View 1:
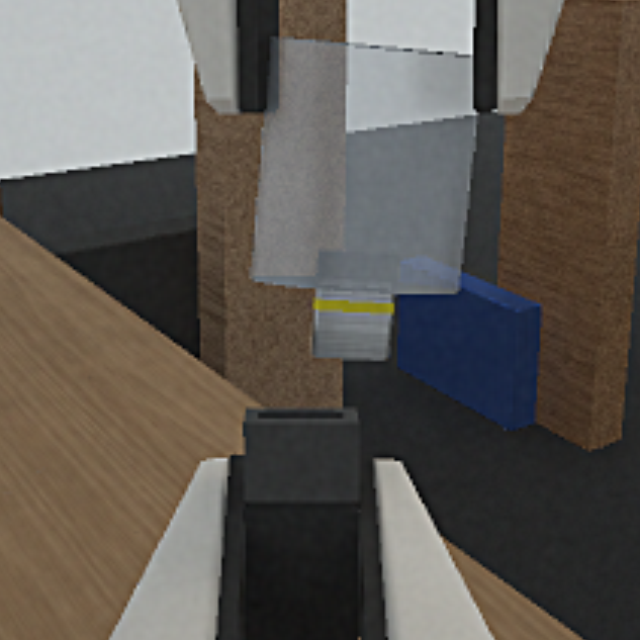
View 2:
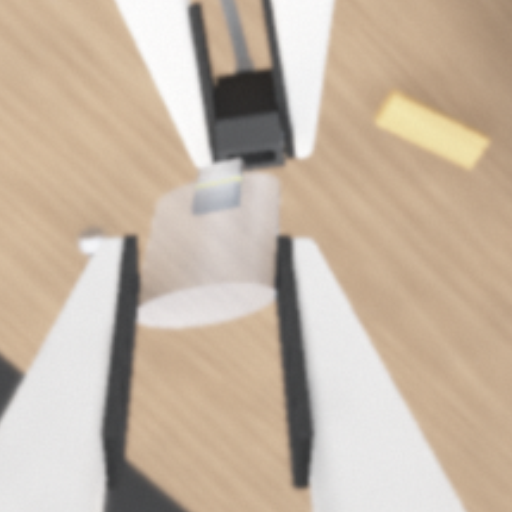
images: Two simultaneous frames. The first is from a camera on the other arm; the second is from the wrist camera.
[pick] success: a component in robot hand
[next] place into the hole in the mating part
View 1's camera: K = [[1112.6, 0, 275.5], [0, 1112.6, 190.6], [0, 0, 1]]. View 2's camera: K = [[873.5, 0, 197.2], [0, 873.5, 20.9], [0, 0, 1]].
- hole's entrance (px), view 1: [301, 415]
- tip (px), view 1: [348, 357]
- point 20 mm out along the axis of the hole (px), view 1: [300, 213]
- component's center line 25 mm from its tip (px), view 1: [374, 89]
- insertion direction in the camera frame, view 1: [0.00, 1.00, 0.08]
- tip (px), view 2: [220, 166]
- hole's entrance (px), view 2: [251, 158]
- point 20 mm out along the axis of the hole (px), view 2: [257, 243]
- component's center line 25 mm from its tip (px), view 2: [206, 283]
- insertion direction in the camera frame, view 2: [0.01, -0.49, 0.87]
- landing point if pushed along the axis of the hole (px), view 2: [220, 139]
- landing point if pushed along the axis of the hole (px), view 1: [348, 430]
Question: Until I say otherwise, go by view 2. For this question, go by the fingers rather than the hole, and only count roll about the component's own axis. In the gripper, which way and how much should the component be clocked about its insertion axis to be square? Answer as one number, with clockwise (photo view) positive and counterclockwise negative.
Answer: 19.9°
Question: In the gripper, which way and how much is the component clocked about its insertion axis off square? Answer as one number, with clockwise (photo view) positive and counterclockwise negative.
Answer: -19.9°
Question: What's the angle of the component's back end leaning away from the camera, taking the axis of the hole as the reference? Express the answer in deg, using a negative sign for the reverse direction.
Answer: -0.5
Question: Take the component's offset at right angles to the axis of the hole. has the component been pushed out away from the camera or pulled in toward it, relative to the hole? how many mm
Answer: pulled in toward the camera, 4.3 mm
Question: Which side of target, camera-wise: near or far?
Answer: Near.
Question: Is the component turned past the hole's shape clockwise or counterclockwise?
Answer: counterclockwise
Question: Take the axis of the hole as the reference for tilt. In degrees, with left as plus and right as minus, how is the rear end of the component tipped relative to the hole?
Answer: +5.5°
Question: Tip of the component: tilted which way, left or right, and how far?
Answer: 5.5° to the right
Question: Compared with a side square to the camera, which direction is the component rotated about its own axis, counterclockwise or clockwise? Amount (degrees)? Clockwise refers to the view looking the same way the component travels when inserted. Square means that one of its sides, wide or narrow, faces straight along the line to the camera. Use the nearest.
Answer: counterclockwise, 25.3°
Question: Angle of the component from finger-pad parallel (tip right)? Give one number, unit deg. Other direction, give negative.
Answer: 5.5
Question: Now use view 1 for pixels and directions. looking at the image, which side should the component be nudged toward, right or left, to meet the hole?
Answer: left
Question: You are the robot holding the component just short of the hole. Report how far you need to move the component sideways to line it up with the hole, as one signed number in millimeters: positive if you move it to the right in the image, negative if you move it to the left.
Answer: -4.6 mm
